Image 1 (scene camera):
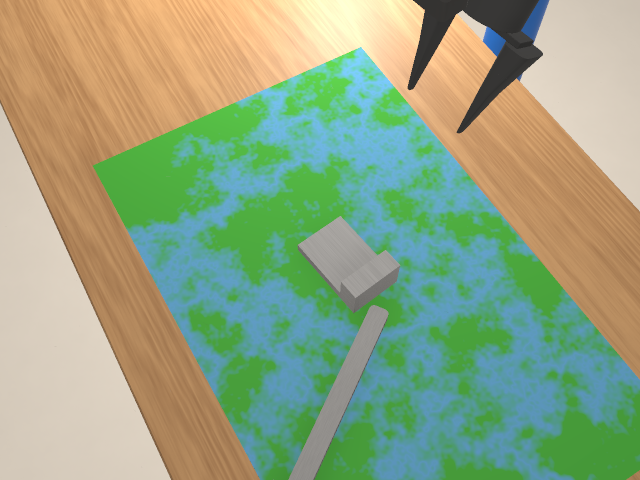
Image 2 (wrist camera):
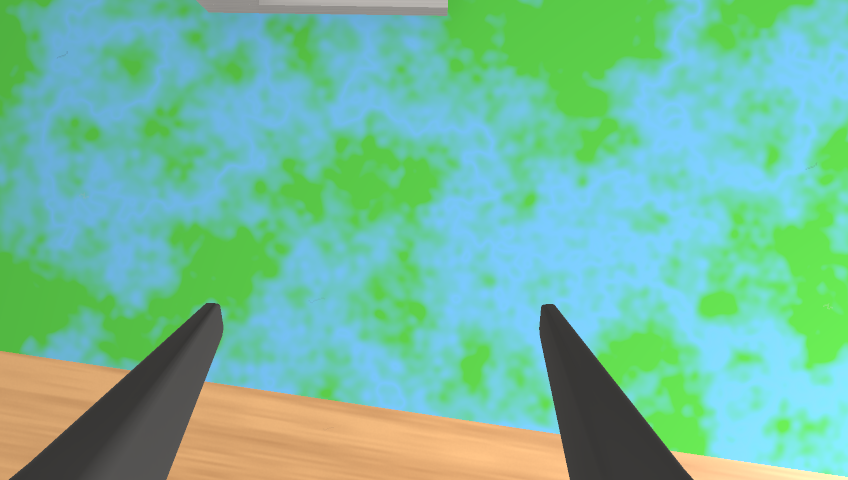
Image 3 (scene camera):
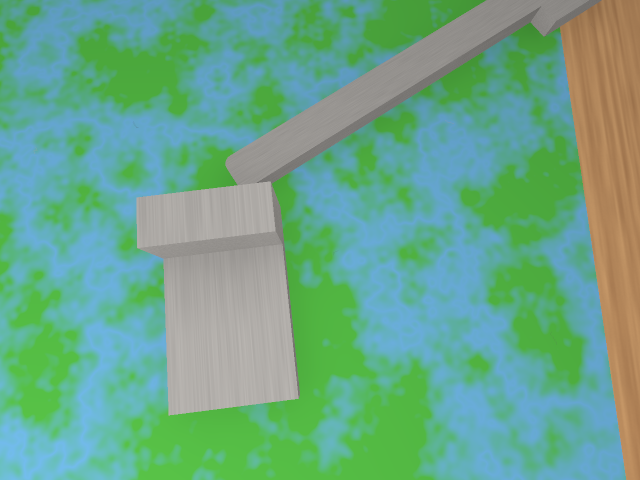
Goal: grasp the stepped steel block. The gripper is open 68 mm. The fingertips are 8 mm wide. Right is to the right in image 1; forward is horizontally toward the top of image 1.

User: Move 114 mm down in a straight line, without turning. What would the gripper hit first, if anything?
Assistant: Nothing
